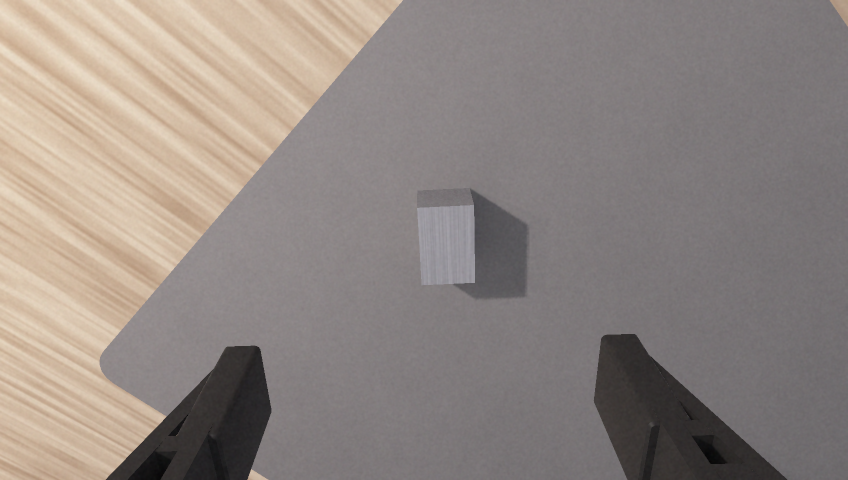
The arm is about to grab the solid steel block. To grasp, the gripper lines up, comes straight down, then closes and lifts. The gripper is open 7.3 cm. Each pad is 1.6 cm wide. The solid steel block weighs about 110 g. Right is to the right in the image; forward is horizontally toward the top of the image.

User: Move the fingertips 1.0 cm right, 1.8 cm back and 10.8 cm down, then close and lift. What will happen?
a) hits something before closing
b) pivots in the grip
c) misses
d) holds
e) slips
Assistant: d
